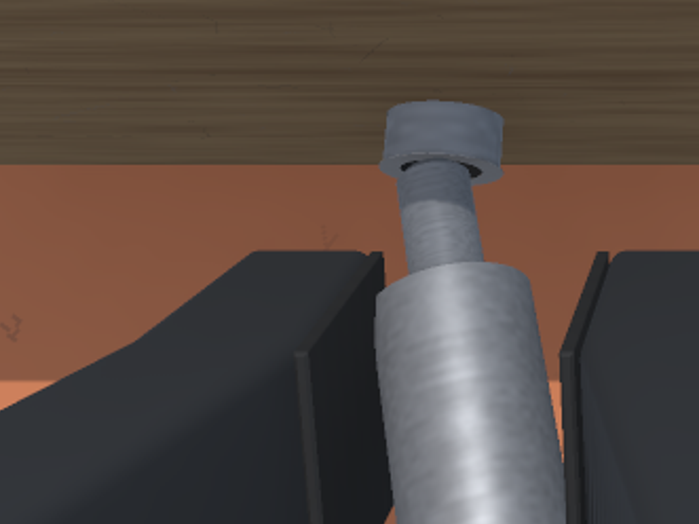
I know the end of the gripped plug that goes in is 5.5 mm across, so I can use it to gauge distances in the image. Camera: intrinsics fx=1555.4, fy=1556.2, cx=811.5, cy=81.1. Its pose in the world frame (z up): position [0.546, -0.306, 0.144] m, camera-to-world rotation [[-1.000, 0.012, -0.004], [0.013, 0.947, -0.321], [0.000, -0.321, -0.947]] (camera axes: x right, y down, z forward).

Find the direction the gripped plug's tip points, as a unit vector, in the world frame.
[0.24, -0.95, -0.21]
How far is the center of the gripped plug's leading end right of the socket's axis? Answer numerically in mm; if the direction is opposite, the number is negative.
-1
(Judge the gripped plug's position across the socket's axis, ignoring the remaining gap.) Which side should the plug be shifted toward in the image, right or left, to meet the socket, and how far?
Right, 1 mm
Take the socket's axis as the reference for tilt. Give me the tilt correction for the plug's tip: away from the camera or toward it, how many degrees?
Toward the camera, 16°
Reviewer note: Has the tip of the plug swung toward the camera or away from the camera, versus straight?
The tip has swung 16° away from the camera.
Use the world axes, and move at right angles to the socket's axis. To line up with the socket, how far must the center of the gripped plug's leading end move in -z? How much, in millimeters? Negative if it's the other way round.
3
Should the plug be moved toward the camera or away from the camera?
away from the camera
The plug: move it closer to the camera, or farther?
Farther
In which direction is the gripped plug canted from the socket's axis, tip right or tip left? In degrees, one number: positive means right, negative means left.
-11
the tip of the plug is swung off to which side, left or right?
left
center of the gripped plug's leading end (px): [431, 170]
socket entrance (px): [441, 169]
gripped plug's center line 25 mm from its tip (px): [479, 482]
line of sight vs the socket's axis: 75°
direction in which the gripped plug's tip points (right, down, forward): [-0.25, -0.83, 0.50]
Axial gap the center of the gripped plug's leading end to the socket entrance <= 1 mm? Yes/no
yes
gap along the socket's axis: 1 mm
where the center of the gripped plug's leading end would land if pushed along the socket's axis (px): [432, 160]
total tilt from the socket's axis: 19°
